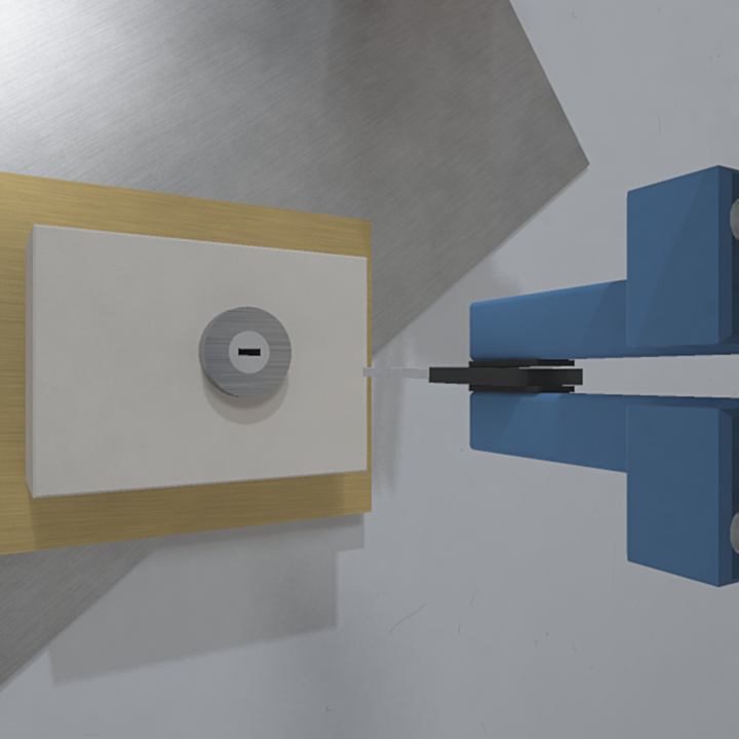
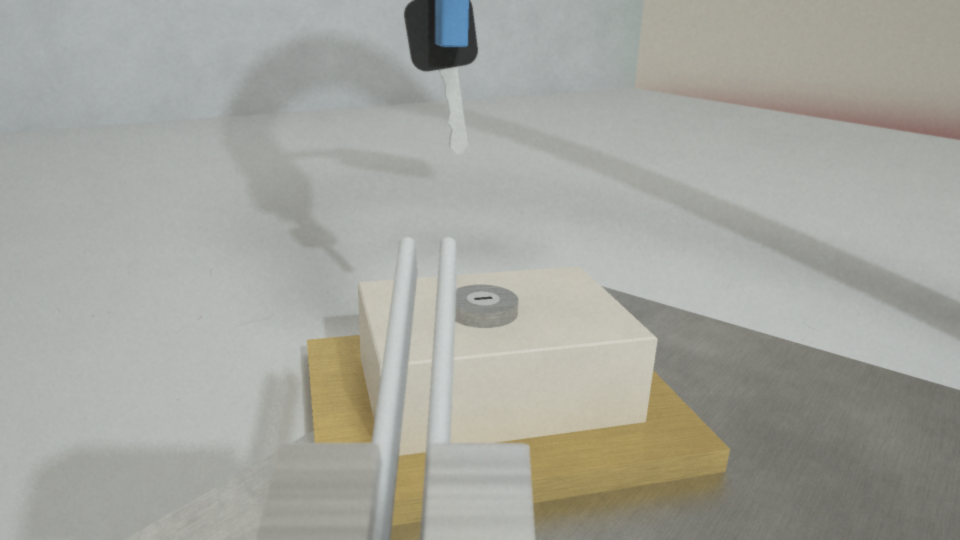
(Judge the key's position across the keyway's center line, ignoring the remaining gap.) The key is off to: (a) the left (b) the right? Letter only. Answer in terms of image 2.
a

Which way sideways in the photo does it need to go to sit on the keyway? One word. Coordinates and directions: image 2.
right

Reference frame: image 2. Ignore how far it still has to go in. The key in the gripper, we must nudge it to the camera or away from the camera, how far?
To the camera, 4 mm.

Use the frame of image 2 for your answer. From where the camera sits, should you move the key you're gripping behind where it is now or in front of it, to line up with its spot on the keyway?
In front

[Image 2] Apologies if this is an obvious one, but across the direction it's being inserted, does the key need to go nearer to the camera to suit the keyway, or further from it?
nearer

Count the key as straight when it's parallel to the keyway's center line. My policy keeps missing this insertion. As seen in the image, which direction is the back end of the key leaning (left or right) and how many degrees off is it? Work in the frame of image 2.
Left, 9 degrees
